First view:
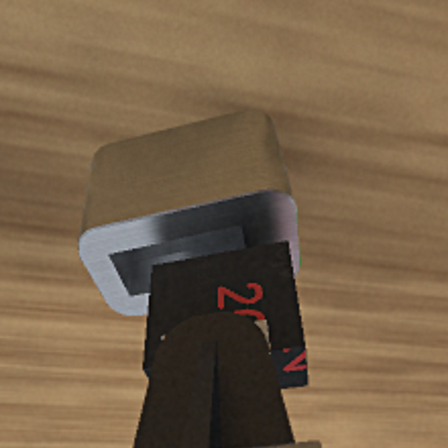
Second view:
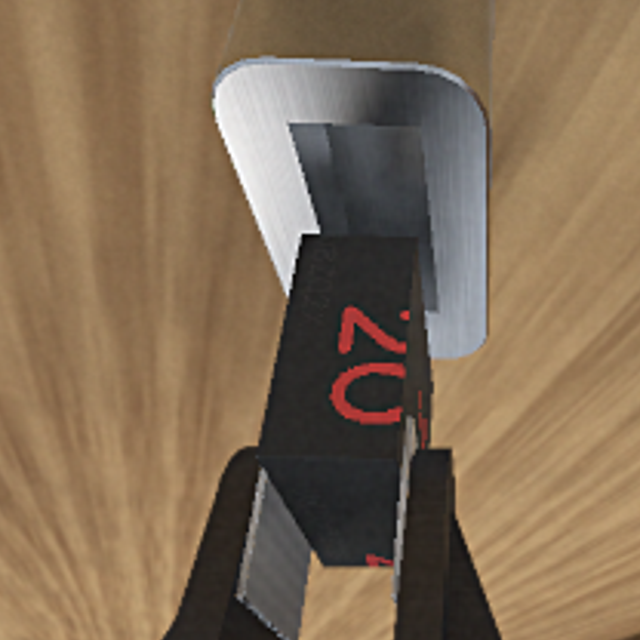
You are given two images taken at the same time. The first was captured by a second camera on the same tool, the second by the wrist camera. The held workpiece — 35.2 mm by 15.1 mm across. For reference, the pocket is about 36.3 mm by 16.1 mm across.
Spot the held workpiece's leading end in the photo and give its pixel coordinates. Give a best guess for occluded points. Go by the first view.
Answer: (224, 274)
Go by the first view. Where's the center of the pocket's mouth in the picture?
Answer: (181, 263)
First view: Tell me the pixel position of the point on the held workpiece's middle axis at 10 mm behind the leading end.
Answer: (225, 302)
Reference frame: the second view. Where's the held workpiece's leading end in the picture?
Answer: (377, 320)
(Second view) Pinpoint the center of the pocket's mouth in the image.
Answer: (375, 232)
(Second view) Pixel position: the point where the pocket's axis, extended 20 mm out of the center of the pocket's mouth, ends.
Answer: (362, 346)
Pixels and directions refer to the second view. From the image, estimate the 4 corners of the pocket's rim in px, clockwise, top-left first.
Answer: (287, 122), (421, 127), (439, 311), (342, 309)
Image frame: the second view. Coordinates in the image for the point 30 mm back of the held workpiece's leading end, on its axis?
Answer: (356, 496)
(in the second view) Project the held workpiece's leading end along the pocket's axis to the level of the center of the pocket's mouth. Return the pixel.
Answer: (381, 284)
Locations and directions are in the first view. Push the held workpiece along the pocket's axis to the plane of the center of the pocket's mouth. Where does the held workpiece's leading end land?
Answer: (222, 257)
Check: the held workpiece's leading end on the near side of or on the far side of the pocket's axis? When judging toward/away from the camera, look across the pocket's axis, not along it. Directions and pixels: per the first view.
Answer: near side
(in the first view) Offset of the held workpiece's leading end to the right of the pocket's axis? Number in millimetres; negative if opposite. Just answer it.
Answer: 11.4
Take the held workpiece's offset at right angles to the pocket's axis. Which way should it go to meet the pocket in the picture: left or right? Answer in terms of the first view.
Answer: Left
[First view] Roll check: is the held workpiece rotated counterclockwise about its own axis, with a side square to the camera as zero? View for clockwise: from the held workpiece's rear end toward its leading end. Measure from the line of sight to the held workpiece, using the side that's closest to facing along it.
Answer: yes
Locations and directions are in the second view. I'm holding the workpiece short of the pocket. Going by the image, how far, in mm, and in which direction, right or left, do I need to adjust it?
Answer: 1.7 mm, left
